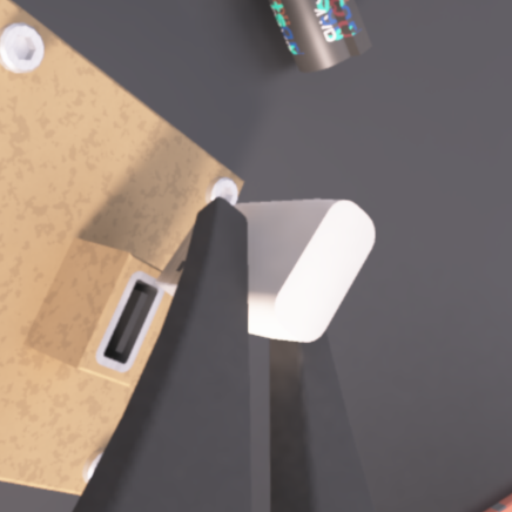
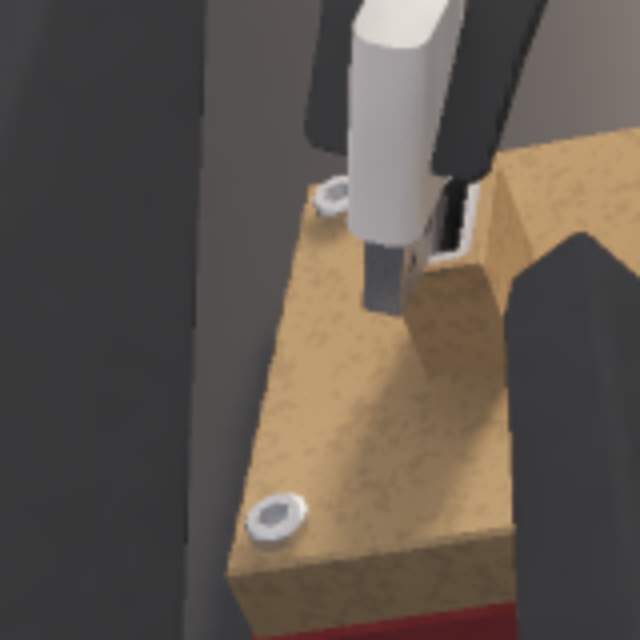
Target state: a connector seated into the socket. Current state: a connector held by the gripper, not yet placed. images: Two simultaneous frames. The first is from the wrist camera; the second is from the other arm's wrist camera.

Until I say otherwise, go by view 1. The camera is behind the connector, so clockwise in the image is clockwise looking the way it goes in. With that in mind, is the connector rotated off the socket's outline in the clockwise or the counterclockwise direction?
It's rotated off in the clockwise direction.
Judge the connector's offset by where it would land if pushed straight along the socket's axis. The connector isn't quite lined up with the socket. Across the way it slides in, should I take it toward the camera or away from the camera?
toward
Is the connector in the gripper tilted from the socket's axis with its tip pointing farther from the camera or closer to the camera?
Farther
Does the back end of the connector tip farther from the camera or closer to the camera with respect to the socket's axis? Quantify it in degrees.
19 degrees closer
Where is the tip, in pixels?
(186, 258)
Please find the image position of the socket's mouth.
(131, 321)
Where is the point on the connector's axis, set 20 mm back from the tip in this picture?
(249, 263)
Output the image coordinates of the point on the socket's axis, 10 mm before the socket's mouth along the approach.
(175, 337)
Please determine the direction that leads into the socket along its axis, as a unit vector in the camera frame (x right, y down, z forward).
[-0.78, -0.17, 0.60]
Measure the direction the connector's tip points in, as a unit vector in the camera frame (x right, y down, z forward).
[-0.57, -0.02, 0.82]
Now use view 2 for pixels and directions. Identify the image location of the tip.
(398, 279)
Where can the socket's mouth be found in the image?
(443, 217)
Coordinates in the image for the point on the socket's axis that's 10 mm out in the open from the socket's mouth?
(415, 148)
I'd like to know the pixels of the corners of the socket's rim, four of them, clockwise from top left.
(427, 184), (470, 177), (459, 251), (415, 258)
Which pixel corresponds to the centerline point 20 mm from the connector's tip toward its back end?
(404, 134)
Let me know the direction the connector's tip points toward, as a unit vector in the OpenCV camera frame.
[-0.07, 0.77, 0.63]
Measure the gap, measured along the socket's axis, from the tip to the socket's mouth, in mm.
2.3
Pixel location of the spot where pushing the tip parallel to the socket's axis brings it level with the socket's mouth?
(405, 295)
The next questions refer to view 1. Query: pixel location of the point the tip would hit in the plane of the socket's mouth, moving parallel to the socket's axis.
(176, 256)
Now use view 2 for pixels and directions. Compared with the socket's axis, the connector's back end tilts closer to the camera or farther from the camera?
Closer
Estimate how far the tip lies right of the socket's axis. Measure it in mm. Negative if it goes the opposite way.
-6.9
